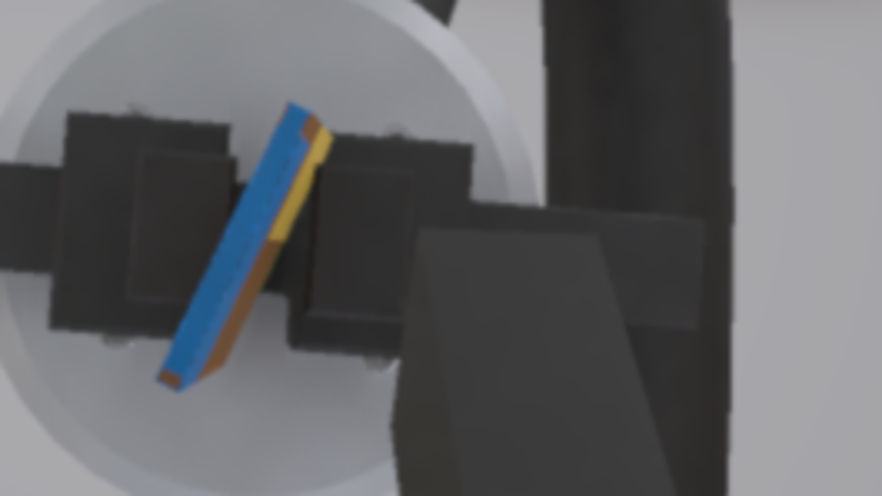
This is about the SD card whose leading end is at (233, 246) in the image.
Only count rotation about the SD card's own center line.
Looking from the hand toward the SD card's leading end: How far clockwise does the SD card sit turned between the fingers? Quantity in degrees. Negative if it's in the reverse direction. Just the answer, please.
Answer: -21
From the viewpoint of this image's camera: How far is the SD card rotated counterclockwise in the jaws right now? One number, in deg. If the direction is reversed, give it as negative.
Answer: -21
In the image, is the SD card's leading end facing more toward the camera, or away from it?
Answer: toward
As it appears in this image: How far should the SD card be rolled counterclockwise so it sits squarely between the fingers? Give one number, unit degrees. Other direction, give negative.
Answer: 21
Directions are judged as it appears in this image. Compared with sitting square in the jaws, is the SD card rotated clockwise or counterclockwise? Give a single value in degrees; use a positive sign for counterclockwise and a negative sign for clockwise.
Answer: -21
